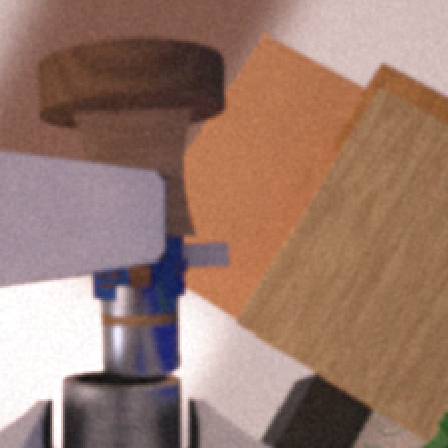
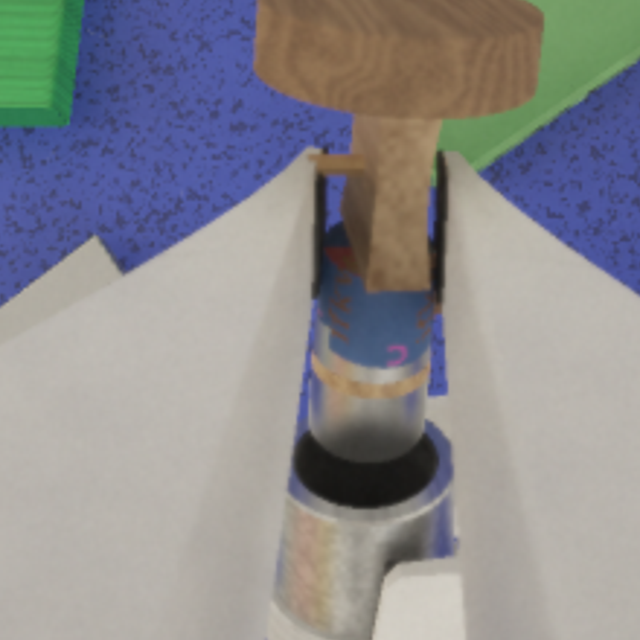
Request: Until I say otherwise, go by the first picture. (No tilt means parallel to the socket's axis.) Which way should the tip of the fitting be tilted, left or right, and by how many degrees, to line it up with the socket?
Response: Left, 2.1 degrees
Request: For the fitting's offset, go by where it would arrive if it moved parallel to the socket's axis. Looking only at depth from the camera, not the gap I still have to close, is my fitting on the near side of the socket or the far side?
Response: It's on the near side.
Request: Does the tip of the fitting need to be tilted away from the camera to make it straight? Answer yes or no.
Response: no
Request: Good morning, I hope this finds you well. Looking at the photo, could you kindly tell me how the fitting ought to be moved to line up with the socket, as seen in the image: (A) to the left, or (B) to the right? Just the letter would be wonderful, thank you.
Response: A
